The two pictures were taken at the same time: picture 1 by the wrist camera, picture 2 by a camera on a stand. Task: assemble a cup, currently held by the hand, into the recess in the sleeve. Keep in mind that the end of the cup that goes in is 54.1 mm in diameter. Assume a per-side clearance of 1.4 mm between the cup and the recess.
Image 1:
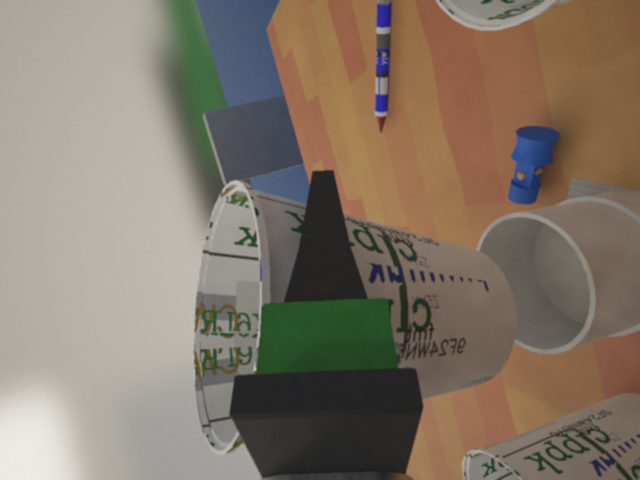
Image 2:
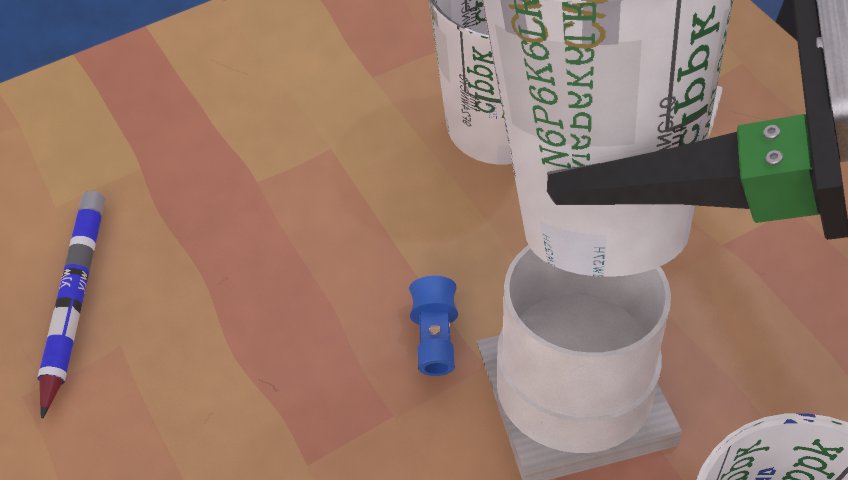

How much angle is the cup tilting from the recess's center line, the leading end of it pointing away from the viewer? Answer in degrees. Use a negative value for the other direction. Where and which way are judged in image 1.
+10

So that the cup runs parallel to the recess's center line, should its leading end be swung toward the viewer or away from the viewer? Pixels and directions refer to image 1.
Toward

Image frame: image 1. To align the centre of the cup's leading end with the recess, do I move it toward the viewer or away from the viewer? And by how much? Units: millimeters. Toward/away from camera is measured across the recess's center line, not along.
1.8 mm toward

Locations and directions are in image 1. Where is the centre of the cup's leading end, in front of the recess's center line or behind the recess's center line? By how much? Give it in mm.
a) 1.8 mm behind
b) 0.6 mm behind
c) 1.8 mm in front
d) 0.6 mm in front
a

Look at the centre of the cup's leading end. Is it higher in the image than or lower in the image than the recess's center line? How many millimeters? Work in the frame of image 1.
5.3 mm lower

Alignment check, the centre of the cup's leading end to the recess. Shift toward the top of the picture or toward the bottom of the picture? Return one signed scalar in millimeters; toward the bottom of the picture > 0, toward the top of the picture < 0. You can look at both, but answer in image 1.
-5.3

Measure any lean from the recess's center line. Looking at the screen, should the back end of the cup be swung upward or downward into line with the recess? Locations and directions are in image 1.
downward

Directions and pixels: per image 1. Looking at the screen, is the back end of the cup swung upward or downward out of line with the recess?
upward
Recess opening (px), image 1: (525, 282)
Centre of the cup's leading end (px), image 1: (457, 314)
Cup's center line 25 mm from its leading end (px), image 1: (407, 313)
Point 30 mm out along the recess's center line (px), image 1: (469, 297)
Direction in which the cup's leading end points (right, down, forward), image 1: [0.89, 0.10, 0.44]
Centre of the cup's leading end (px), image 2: (606, 230)
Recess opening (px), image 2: (586, 289)
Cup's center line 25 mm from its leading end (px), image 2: (606, 164)
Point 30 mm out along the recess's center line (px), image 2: (593, 234)
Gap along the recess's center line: 37.0 mm
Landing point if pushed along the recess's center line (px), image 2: (596, 299)
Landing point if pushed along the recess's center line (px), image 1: (526, 295)
